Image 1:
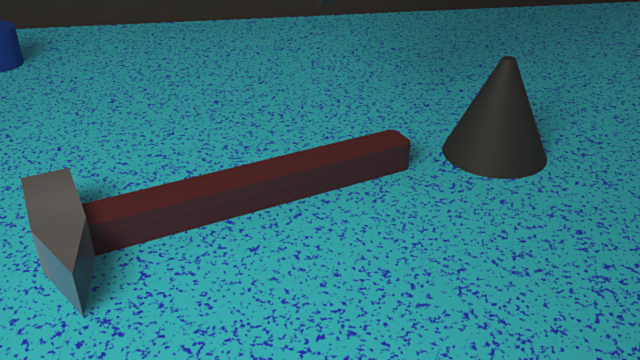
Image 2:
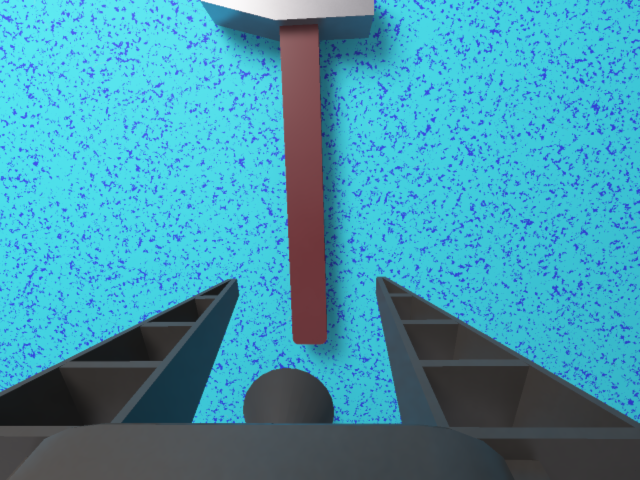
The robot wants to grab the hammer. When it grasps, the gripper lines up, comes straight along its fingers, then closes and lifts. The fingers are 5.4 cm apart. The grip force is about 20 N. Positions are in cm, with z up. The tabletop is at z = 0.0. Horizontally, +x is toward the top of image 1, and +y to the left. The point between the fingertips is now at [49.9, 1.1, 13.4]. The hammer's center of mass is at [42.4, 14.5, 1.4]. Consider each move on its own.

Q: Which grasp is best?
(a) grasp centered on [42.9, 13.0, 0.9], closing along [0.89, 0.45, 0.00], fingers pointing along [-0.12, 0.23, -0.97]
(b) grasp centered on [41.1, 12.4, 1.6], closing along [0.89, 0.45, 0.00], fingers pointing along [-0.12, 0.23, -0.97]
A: (a)
